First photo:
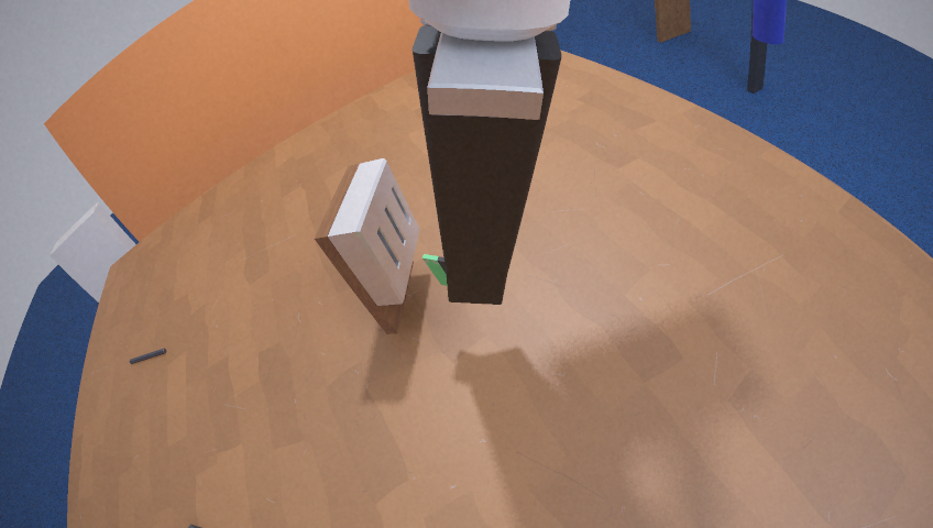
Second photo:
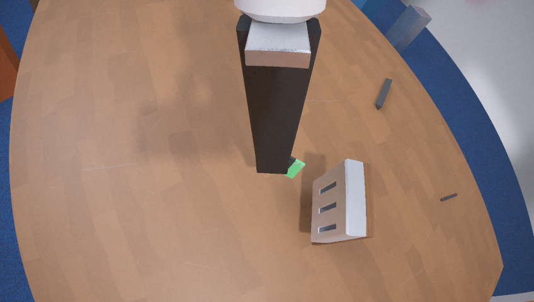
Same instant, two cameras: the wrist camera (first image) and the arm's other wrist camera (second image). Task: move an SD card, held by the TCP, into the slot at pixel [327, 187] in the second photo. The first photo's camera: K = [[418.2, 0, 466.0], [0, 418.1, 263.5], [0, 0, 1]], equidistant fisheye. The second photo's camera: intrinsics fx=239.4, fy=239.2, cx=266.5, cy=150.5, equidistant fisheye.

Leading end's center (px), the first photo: [432, 270]
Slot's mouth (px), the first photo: [389, 248]
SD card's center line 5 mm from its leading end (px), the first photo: [441, 271]
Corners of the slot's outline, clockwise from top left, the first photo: [379, 227], [399, 262], [398, 267], [377, 233]
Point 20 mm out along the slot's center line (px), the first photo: [426, 243]
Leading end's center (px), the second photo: [298, 171]
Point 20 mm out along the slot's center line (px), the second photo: [304, 183]
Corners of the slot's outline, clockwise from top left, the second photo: [319, 189], [335, 180], [335, 185], [319, 194]
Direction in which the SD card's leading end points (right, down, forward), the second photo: [0.88, 0.48, 0.05]
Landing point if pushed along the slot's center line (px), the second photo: [323, 176]
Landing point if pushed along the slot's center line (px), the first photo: [389, 274]
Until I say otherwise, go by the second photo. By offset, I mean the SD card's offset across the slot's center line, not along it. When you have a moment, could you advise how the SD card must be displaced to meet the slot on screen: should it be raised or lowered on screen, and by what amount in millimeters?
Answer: Lowered, 8 mm
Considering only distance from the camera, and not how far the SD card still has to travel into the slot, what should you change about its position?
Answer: Move it closer to the camera
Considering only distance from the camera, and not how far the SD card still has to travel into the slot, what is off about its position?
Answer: It is too far from the camera
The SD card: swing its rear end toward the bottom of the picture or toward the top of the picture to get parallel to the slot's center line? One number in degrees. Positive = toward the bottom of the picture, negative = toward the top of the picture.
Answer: 17
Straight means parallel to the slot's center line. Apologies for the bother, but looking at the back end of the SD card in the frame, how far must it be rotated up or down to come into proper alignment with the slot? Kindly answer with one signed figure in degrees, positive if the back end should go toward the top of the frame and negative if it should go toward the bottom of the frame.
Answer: -17°
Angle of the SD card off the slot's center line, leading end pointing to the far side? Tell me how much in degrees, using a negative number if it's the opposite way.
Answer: -8
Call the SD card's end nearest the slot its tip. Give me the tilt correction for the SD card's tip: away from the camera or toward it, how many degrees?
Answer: Away from the camera, 8°
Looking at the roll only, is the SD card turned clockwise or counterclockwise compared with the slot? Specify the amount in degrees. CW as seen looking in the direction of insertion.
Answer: Counterclockwise, 7°
